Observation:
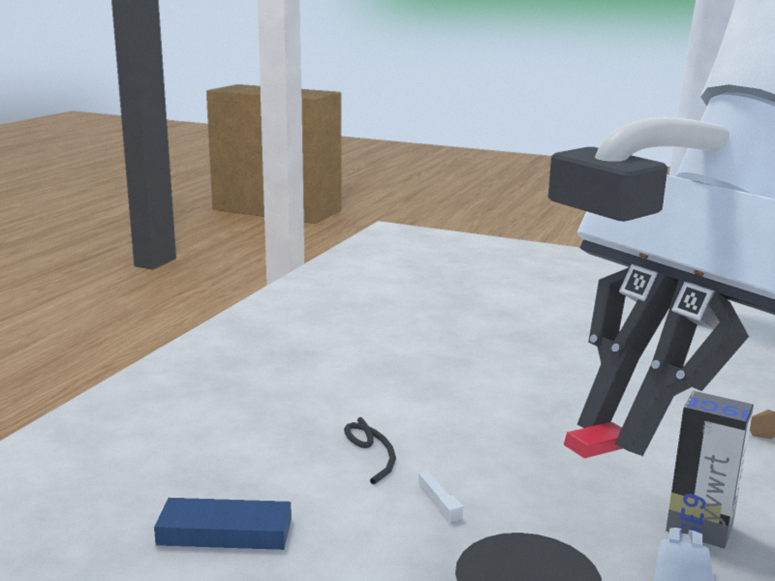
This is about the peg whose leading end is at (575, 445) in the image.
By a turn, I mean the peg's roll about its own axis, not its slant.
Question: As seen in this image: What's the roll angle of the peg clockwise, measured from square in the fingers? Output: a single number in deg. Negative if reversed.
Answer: 4
